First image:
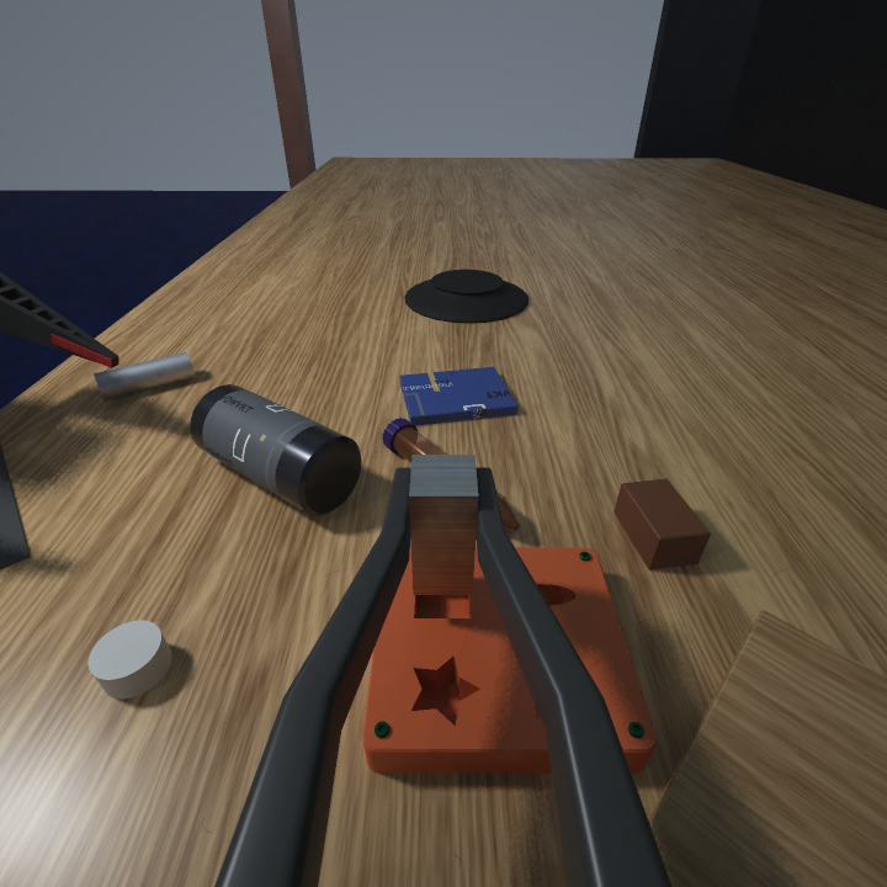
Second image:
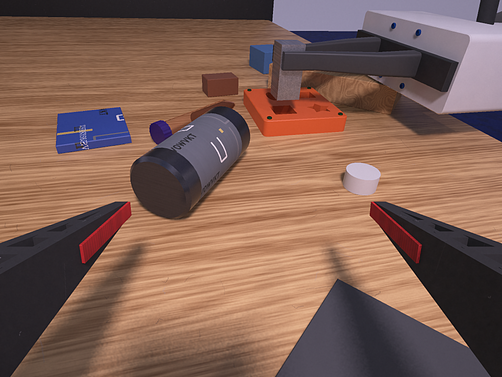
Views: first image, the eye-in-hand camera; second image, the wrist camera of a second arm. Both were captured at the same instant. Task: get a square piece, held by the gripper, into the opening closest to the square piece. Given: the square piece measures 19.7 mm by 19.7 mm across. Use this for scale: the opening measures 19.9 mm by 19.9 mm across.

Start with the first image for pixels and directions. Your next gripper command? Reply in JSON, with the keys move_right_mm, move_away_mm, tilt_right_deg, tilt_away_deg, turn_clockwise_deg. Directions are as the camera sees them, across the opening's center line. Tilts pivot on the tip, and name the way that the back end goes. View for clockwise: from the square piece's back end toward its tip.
{"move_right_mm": 0.0, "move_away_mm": 0.0, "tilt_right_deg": 0, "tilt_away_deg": 0, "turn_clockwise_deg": 0}
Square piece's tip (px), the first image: (442, 571)
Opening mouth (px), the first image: (442, 594)
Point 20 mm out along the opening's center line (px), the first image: (442, 556)
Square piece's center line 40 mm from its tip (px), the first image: (443, 484)
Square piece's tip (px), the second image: (284, 96)
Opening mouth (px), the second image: (283, 109)
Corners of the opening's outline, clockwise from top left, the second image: (269, 106), (289, 105), (297, 113), (275, 114)
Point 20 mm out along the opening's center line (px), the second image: (285, 87)
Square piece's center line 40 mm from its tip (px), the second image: (289, 47)
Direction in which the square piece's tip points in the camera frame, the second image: [-0.04, 0.83, 0.56]
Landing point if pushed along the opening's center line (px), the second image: (283, 109)
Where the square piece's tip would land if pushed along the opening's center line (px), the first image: (442, 594)
